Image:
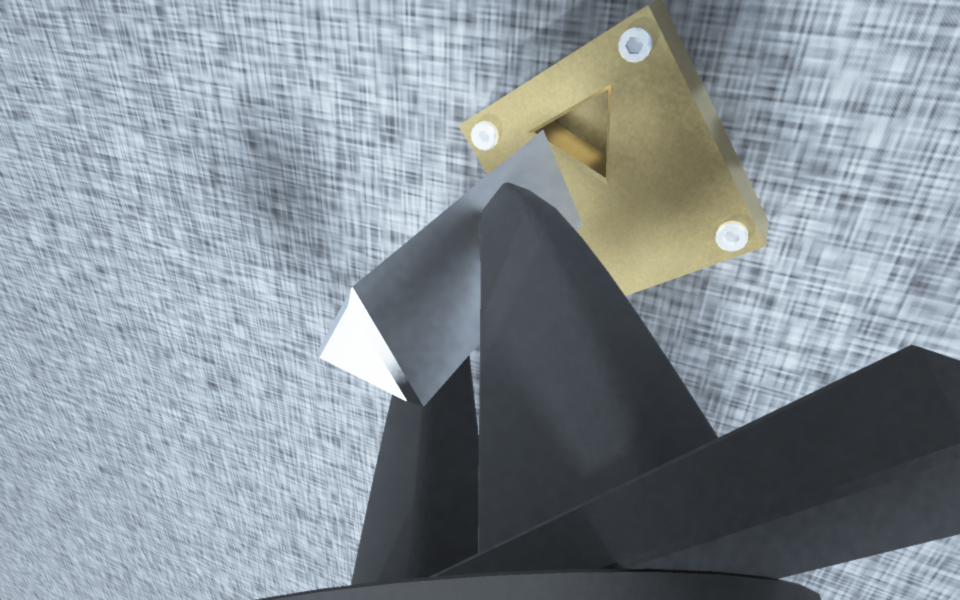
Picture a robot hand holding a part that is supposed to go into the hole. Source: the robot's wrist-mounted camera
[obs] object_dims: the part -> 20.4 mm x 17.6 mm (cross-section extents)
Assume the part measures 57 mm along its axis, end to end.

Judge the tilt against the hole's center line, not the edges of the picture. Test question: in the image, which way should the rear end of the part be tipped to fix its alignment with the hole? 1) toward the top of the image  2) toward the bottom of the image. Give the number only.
1

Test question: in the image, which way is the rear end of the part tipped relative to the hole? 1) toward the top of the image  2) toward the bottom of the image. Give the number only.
2

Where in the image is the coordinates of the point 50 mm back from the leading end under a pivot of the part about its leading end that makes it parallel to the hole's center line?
(424, 304)

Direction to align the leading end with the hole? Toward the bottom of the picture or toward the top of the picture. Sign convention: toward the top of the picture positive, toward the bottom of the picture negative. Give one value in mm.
1

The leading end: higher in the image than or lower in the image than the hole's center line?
Lower

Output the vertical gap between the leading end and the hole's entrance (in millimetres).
29 mm

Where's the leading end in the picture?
(541, 182)

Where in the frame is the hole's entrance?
(580, 135)

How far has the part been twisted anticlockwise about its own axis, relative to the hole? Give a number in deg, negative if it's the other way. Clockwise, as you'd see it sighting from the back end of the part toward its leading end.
21

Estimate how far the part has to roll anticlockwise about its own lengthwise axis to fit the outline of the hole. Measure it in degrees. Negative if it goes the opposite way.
-21

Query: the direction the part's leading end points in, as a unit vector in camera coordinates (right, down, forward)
[0.52, -0.55, 0.65]

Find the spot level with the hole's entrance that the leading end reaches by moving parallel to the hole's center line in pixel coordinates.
(582, 140)

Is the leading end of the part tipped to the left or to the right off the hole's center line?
Right

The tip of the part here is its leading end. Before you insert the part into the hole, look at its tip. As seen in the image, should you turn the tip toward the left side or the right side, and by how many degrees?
The left side, 8 degrees

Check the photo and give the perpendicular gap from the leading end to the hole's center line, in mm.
1 mm

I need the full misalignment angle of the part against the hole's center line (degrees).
11 degrees
